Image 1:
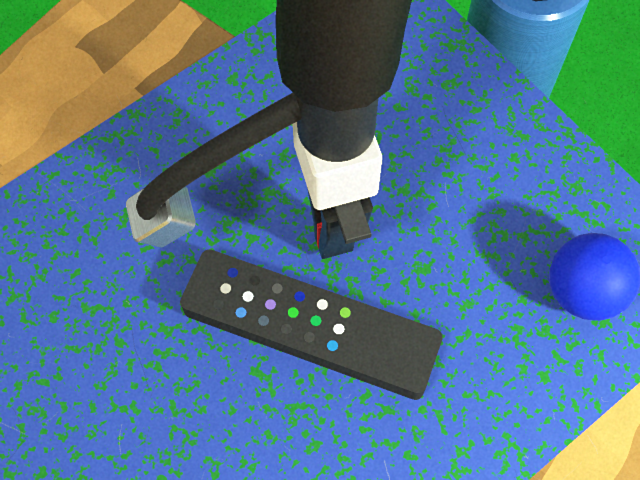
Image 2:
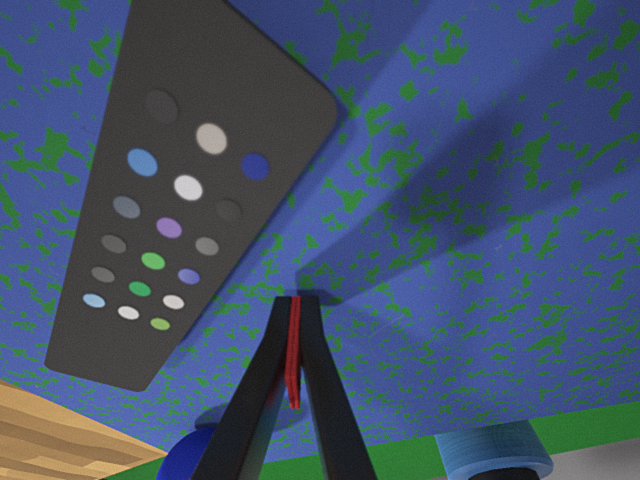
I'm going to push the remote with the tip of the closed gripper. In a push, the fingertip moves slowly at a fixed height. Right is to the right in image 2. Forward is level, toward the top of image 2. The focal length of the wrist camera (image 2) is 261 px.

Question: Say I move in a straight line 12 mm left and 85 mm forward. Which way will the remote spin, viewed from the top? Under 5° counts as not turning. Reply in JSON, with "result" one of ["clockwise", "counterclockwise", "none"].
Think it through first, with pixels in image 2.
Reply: The push goes from (298, 312) to (237, 106).
In image 2, it goes mostly up.
The center of mass is at (156, 265).
The push's line passes right of the center of mass.
Pushing up, right of the center of mass, turns it counterclockwise.
Answer: {"result": "counterclockwise"}
